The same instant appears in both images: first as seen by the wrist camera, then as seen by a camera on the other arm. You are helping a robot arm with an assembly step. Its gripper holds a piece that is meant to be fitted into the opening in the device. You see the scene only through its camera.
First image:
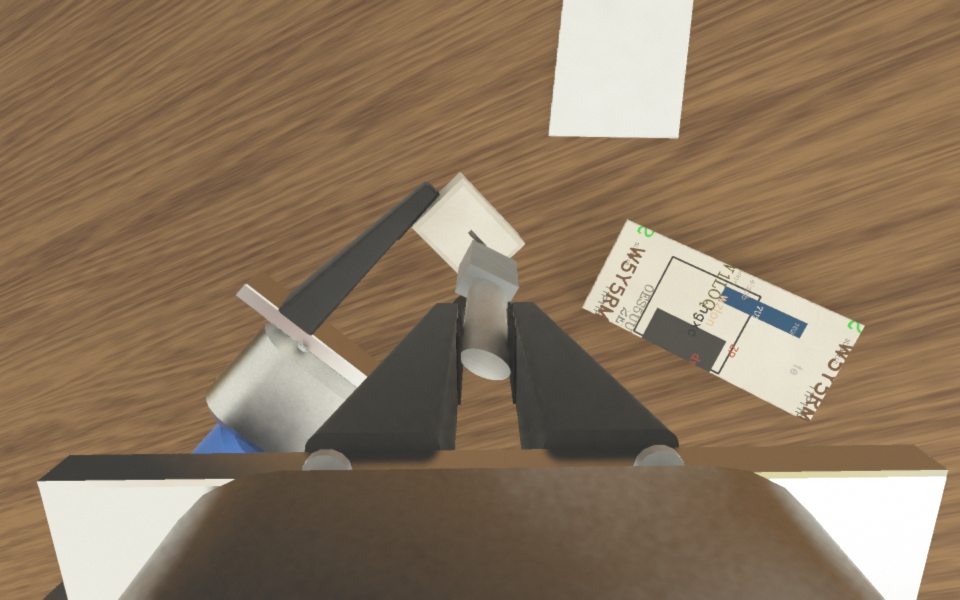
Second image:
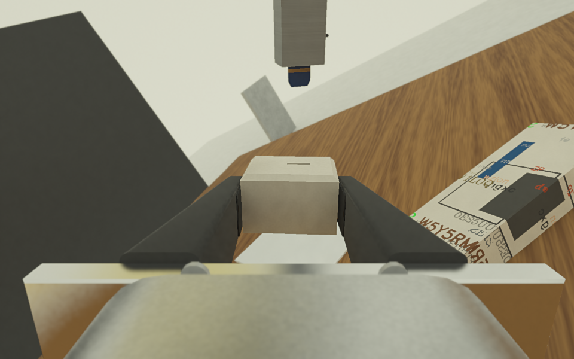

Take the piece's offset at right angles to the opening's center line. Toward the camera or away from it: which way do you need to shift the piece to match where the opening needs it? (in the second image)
Toward
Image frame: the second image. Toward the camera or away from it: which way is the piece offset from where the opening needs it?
Away
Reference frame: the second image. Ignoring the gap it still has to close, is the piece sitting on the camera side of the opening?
No
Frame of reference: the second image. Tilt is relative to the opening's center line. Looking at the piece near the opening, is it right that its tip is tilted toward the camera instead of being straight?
No
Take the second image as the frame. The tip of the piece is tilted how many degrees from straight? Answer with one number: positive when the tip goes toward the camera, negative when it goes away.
-8°
